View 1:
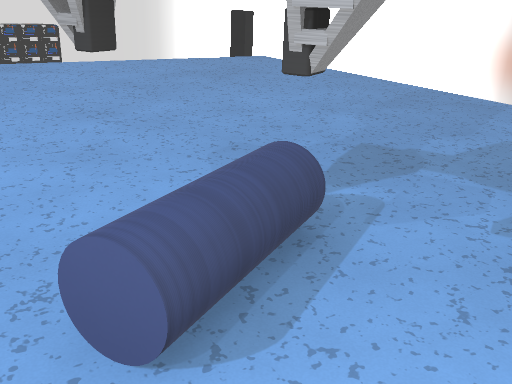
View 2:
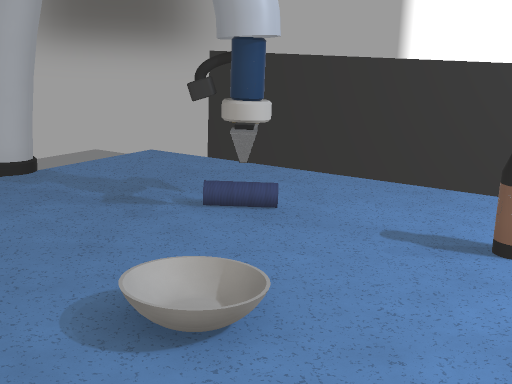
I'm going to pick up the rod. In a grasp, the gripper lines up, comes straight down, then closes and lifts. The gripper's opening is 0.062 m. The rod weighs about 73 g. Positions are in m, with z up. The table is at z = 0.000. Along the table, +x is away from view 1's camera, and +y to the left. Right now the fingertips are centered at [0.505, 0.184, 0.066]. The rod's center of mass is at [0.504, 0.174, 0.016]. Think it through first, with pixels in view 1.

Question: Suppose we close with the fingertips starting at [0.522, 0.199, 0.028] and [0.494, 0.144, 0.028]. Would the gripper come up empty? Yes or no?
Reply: Open fingertips: [148, 169] and [324, 207]
Their height above the table: 0.028 m
Way in: clear.
The fingers overlap it by 0.005 m from their tips.
They meet a corner or a slope.
That's too steep for friction to hold.
Answer: Yes
